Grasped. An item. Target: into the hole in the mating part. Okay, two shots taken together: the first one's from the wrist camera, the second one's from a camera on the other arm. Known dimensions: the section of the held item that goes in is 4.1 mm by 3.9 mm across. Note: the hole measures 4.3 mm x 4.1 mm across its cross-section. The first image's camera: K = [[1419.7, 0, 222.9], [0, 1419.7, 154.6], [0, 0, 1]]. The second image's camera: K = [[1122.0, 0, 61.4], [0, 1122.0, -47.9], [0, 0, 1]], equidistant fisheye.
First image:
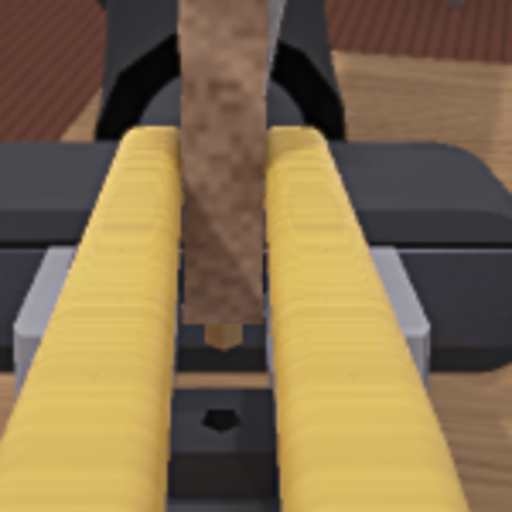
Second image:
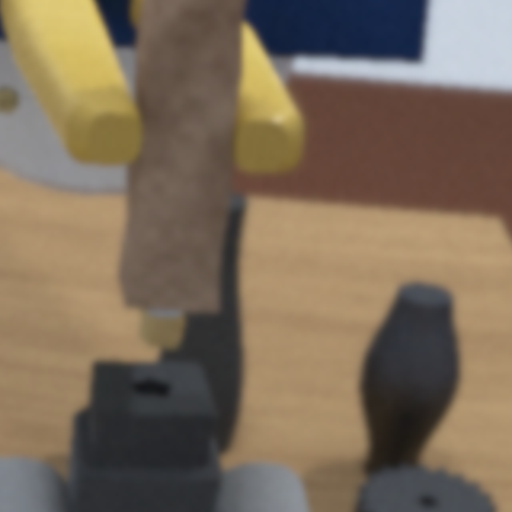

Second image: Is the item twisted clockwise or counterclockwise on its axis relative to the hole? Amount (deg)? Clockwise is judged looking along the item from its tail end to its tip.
Hard to tell from this view: somewhere between 29° clockwise and 5° counterclockwise. I'd look again from closer, or from another side.
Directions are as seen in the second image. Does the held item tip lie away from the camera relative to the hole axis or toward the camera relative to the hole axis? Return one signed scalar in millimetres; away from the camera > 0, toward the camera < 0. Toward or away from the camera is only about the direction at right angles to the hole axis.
-4.3
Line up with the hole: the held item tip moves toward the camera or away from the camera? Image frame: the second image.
Away
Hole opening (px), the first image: (221, 418)
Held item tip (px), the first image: (223, 339)
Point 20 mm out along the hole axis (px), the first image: (221, 255)
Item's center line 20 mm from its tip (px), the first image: (223, 173)
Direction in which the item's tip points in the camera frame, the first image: [0.00, 0.89, 0.45]
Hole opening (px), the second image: (151, 386)
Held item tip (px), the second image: (161, 340)
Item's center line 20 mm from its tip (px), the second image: (180, 135)
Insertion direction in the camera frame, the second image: [-0.07, 0.99, 0.09]
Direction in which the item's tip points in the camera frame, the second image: [-0.07, 1.00, 0.07]
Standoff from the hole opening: 7.2 mm
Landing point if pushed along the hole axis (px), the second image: (154, 406)
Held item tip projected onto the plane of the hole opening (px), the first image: (223, 394)
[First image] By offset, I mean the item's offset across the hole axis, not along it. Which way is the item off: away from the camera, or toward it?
away
